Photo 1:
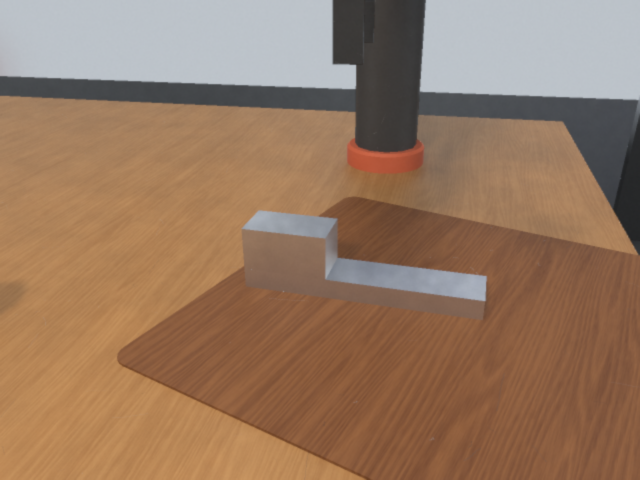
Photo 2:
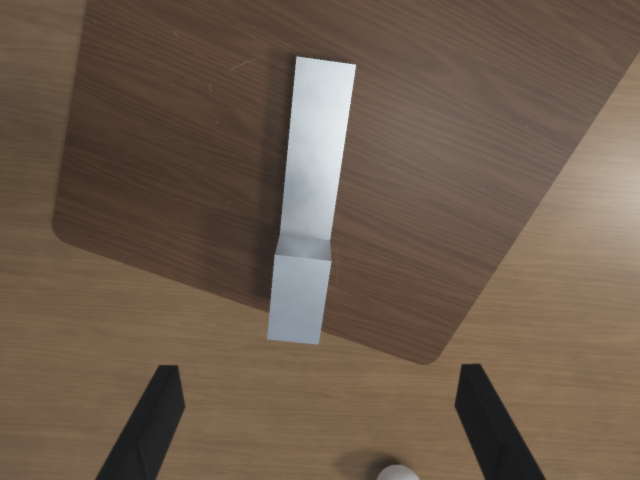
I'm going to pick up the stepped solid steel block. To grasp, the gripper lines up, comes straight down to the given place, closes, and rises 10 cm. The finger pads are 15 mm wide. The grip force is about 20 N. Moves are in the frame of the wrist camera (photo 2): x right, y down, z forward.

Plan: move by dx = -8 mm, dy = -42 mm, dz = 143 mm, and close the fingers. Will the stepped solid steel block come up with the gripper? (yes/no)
yes

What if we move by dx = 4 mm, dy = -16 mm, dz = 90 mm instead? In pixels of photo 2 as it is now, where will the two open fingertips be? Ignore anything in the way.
(251, 289) and (403, 289)

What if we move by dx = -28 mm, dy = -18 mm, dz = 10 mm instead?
(103, 315) and (356, 314)
